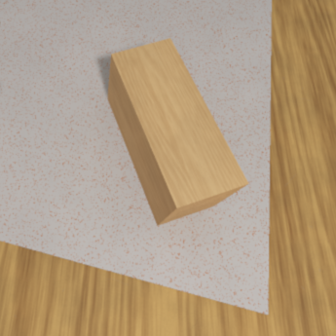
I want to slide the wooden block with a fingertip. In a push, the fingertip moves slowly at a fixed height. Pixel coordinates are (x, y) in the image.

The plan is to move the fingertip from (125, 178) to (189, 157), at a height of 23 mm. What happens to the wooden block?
It slides, and turns counterclockwise by about 35° (seen from above).
